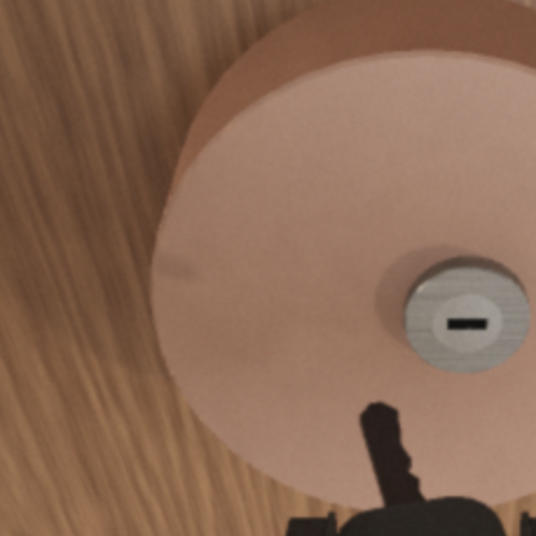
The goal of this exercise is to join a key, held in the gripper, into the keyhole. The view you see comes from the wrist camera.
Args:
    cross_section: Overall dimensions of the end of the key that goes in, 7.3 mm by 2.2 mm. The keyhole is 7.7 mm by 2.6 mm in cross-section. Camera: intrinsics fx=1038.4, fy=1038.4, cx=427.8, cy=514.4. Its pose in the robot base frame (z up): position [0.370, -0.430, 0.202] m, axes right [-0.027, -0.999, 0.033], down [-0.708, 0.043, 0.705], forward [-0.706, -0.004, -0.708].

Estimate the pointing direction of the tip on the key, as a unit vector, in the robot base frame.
[0.01, 0.20, -0.98]

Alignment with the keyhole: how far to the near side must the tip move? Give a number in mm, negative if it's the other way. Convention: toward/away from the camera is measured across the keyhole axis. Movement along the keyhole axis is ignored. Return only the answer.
4

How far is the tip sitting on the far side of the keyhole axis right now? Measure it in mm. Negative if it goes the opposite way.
4

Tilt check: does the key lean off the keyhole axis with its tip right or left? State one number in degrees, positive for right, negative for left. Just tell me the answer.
-12

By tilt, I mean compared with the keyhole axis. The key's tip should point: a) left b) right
b

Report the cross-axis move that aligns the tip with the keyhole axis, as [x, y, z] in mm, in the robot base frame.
[4.5, -17.7, 0.0]

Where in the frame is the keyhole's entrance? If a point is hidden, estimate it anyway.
[467, 323]

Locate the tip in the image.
[376, 406]

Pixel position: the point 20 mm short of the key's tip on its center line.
[399, 480]

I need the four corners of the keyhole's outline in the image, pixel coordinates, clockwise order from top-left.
[447, 318], [487, 317], [487, 329], [447, 329]

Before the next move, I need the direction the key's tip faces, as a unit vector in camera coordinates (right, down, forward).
[-0.23, -0.69, 0.68]

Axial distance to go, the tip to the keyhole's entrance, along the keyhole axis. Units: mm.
18 mm

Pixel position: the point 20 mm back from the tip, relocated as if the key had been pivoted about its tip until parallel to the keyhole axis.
[375, 482]

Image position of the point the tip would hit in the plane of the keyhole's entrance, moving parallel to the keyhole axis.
[376, 347]
